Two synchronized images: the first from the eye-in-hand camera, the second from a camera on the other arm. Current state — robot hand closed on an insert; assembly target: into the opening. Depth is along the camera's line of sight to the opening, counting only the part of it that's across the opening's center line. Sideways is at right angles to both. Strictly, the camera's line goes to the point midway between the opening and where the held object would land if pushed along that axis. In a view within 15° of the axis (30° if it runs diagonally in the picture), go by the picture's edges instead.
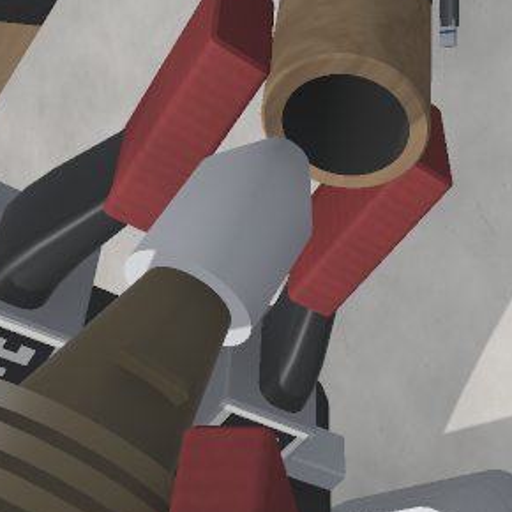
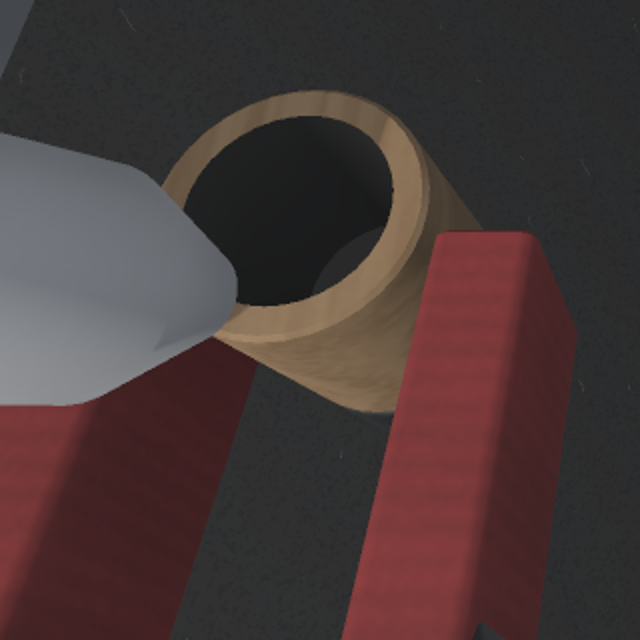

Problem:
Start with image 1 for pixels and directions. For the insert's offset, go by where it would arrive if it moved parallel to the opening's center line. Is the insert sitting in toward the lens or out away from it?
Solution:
out

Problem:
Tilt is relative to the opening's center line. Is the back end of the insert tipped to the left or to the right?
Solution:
left

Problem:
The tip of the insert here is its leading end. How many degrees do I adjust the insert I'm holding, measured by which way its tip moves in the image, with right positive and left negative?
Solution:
-19.7°
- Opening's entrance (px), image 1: [346, 127]
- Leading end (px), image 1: [286, 158]
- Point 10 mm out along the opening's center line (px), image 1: [341, 186]
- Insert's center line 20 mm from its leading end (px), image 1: [206, 273]
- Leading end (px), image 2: [199, 295]
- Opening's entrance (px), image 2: [287, 206]
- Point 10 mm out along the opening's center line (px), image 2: [216, 144]
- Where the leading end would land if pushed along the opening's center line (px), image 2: [211, 302]
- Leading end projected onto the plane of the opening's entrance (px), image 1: [287, 149]
